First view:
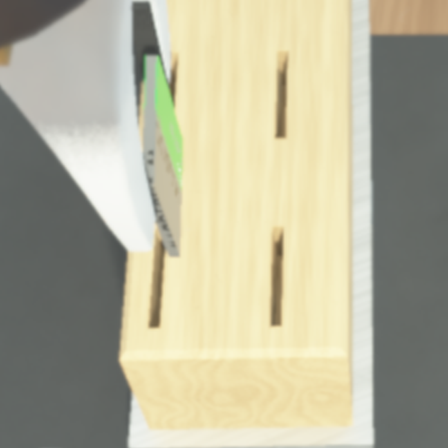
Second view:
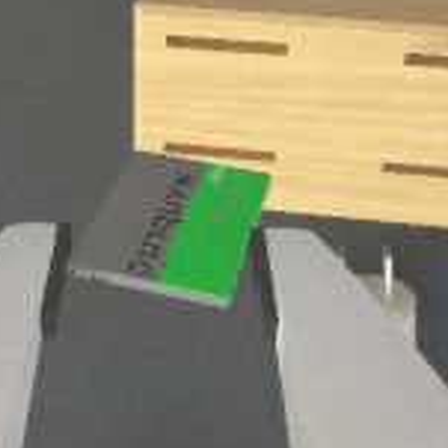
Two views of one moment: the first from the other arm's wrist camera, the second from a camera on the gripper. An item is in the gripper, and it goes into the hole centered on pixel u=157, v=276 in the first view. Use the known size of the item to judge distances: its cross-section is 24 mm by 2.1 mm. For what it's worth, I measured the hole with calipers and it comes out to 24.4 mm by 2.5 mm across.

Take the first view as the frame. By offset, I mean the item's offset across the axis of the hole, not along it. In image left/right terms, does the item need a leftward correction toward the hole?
Yes

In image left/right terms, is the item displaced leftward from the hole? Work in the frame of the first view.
No

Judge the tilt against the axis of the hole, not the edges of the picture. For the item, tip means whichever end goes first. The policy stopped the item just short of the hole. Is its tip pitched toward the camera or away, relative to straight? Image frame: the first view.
Its tip is pitched away from the camera.

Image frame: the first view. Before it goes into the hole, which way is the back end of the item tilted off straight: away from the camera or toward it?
The back end is tilted 9° toward the camera.

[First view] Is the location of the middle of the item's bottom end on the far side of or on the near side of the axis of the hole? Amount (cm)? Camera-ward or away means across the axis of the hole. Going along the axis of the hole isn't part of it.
near side, 0.39 cm

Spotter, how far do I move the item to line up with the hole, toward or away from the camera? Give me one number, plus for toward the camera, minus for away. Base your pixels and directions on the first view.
-3.9 mm
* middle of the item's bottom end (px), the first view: [176, 198]
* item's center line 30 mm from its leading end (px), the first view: [151, 125]
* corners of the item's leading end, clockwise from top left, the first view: [172, 140], [183, 140], [180, 258], [169, 258]
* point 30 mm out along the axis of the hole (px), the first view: [131, 197]
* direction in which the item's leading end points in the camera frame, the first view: [-0.04, 0.28, 0.96]
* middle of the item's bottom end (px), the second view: [203, 165]
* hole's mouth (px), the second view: [226, 45]
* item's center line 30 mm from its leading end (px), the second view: [149, 276]
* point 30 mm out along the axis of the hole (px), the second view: [214, 118]
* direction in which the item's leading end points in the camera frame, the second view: [0.29, -0.53, 0.79]
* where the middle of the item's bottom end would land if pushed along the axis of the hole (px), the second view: [217, 84]
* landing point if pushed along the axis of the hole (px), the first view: [199, 281]

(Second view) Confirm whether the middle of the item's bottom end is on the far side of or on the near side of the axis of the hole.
far side

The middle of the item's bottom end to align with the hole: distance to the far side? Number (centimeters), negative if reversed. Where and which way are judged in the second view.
-0.89
